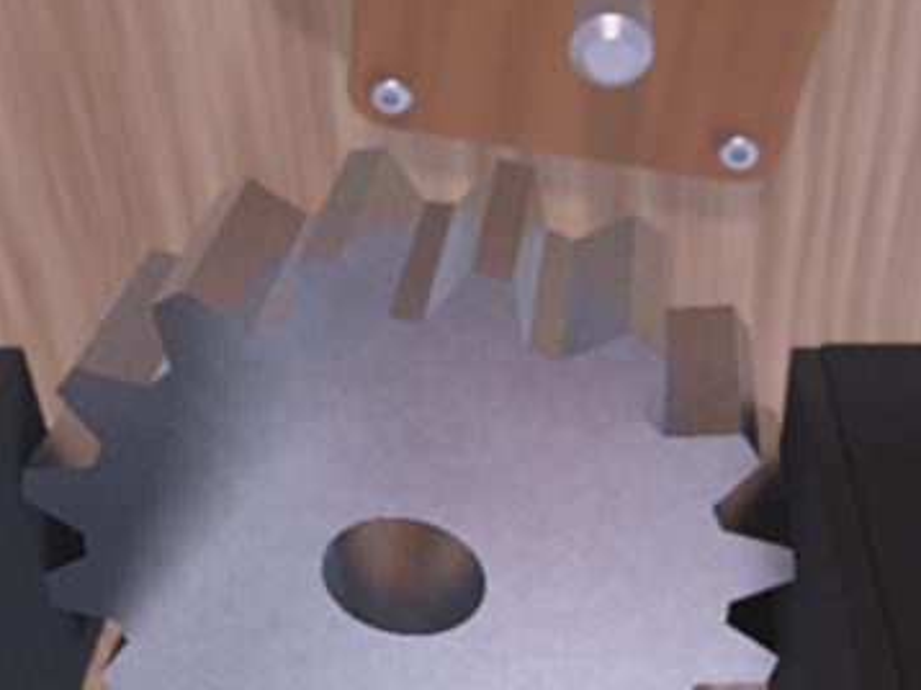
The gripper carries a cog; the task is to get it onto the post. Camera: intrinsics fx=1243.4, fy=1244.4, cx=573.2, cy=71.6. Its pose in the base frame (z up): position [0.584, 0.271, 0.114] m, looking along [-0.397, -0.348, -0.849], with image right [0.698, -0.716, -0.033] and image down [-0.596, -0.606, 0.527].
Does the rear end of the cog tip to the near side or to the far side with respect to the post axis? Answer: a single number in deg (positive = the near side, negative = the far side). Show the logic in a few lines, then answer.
Leading end at (436, 441)
10 mm back along its center line: (403, 579)
If it were straight, that would be at (411, 591)
The difference has a component of 10.5 px to the near side
At about 12.18 px/mm, that's 10.5 / 12.18 = 0.9 mm
Its rear end leans asin(0.9 / 10) = 5° that way, so its leading end points to the far side
=> 5
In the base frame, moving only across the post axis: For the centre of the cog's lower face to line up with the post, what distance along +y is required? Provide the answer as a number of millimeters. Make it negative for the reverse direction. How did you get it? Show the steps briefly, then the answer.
Move right ≈ 9.6 mm, along [0.63, -0.77, 0.00]
Move to the far side ≈ -3.3 mm, along [-0.77, -0.63, 0.00]
y: 9.6 × -0.77 + -3.3 × -0.63 = -5.3 mm
=> -5.3
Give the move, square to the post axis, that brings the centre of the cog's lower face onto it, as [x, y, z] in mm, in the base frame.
[8.7, -5.3, 0.0]
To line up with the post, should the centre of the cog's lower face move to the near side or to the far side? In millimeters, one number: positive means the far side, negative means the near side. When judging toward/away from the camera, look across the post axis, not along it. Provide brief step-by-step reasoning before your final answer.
Leading end at (436, 441), post at (610, 59)
Gap along the axis ≈ 39.4 mm
Pushed straight on, it lands at (494, 82)
Its miss has a component of 33.2 px to the far side
Scale that way ≈ 10.02 px/mm
Offset = 33.2 / 10.02 = 3.3 mm
=> -3.3
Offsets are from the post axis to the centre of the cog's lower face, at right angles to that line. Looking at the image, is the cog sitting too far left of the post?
Yes
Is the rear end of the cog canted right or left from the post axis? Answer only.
left
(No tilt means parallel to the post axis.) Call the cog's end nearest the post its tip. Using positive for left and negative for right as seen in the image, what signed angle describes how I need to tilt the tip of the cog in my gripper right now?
3°
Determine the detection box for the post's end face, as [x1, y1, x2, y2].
[585, 37, 635, 80]
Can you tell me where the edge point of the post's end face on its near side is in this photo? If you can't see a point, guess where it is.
(613, 37)
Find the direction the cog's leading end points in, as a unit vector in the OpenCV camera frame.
[0.07, -0.45, 0.89]
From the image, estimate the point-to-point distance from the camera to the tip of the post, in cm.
10.5 cm
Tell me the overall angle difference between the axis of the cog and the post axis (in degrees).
6
